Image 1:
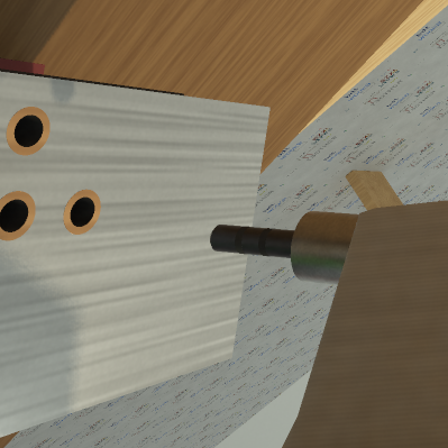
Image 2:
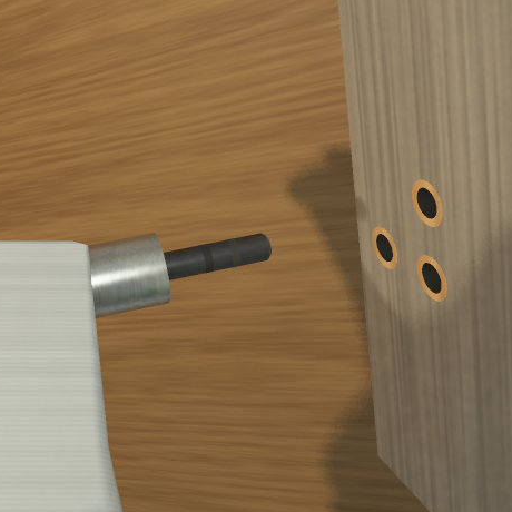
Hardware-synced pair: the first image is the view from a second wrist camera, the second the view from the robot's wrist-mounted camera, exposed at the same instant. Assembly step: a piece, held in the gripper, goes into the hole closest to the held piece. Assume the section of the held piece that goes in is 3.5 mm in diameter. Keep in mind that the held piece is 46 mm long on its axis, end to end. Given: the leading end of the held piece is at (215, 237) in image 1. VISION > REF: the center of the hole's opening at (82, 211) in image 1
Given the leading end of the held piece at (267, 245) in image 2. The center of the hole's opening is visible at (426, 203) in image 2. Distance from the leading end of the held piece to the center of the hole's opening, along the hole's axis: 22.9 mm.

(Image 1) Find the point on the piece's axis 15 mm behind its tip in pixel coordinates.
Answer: (316, 246)

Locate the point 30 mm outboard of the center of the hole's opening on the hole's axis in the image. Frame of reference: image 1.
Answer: (260, 246)

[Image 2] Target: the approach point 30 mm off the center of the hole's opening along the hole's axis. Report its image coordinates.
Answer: (215, 260)

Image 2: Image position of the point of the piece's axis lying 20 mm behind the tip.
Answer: (113, 277)

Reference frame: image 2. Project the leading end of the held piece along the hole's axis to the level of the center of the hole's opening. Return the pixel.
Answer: (426, 202)

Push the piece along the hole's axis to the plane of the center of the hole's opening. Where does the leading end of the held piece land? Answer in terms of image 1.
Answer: (82, 211)

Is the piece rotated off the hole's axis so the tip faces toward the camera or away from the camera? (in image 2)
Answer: toward

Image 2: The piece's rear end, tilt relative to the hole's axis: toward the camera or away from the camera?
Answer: away
